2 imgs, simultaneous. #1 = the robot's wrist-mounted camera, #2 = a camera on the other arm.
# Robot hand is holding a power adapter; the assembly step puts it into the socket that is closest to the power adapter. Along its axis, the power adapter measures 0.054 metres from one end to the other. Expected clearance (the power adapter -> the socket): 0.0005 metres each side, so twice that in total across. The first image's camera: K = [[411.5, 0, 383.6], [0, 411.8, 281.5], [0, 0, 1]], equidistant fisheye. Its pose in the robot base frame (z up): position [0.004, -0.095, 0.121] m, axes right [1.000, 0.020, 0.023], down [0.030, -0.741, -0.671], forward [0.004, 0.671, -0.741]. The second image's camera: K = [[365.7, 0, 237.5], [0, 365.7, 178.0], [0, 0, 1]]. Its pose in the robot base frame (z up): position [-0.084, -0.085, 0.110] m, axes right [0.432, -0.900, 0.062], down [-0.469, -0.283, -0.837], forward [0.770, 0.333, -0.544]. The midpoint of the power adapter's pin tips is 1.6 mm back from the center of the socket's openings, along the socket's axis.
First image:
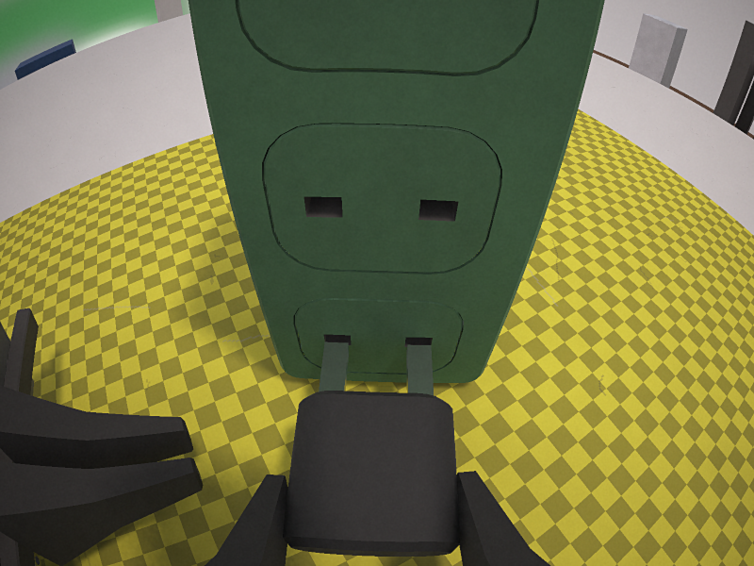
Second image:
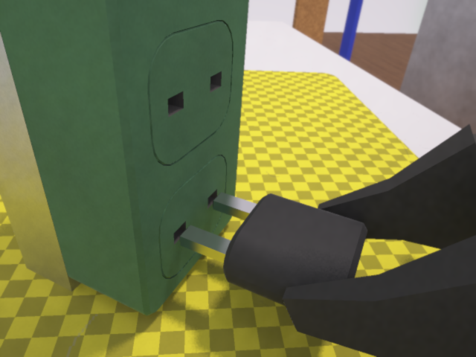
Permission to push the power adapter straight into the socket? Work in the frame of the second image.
Yes. It's lined up and straight, so guide it straight in.
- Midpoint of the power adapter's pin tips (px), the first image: (377, 346)
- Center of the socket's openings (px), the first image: (378, 341)
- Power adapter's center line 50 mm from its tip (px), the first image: (371, 537)
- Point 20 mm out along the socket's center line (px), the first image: (375, 408)
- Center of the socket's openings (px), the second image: (197, 214)
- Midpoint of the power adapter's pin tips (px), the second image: (201, 216)
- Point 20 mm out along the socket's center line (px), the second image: (248, 233)
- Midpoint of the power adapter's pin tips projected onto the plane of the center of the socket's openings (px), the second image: (197, 214)
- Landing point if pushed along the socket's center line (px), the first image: (378, 341)
